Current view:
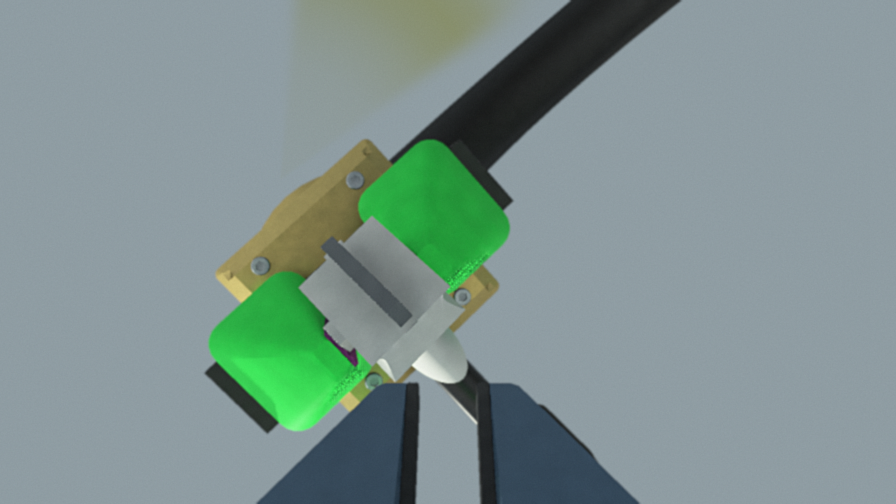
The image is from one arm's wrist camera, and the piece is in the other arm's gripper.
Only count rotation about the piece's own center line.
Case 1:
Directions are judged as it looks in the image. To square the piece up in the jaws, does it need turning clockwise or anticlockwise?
Clockwise
